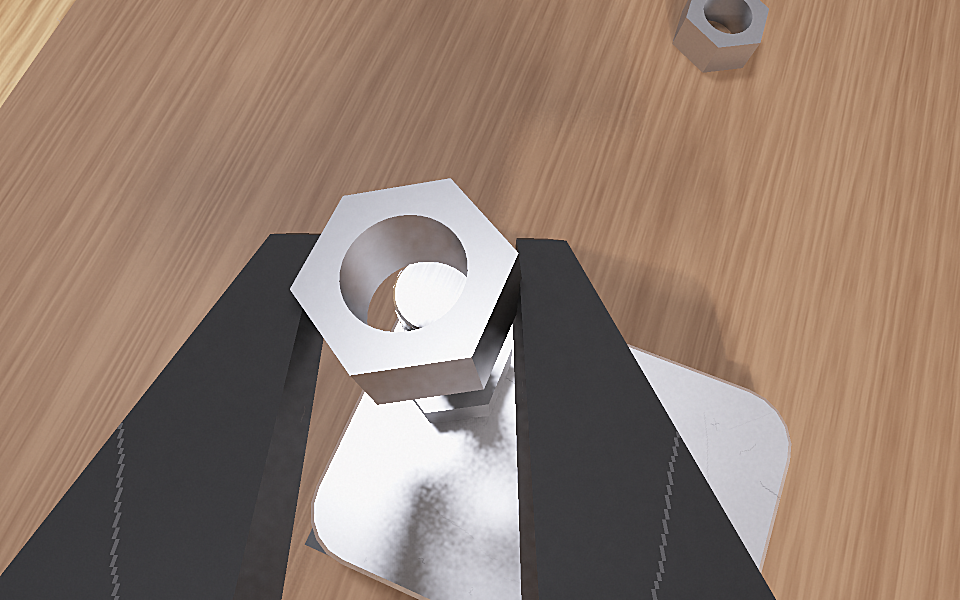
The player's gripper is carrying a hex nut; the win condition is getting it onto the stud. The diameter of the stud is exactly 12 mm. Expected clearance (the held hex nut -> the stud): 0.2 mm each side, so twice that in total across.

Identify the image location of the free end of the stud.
(434, 291)
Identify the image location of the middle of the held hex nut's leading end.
(423, 313)
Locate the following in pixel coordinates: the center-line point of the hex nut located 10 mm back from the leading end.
(403, 272)
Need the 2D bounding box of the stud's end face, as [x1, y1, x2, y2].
[392, 253, 477, 332]
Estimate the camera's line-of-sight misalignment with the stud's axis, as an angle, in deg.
22 degrees
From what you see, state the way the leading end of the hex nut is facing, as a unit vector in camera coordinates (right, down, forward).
[0.11, 0.41, 0.91]
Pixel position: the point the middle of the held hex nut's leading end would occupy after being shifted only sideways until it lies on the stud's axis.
(421, 237)
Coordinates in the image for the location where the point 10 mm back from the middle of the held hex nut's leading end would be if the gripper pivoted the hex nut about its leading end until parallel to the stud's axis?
(412, 277)
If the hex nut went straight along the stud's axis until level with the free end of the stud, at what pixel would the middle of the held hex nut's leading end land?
(436, 356)
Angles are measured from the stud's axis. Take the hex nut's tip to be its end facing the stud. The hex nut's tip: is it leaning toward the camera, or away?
toward
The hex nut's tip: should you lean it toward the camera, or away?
away
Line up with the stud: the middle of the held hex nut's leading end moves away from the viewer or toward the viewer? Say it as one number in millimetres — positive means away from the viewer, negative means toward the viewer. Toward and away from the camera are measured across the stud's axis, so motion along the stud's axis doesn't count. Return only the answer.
+8.8
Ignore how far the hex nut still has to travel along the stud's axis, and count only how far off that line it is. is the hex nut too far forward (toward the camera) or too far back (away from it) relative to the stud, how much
too far forward, 8.8 mm
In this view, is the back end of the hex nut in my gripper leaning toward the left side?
Yes
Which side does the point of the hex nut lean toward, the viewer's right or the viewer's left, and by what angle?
The viewer's right, 4°
